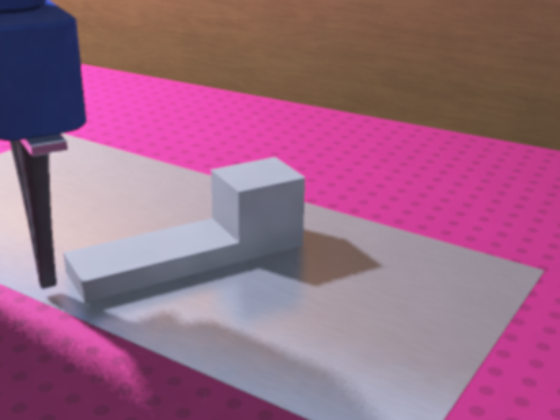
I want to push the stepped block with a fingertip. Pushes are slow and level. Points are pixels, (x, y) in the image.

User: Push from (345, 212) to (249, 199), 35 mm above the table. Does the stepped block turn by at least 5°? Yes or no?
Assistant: Yes
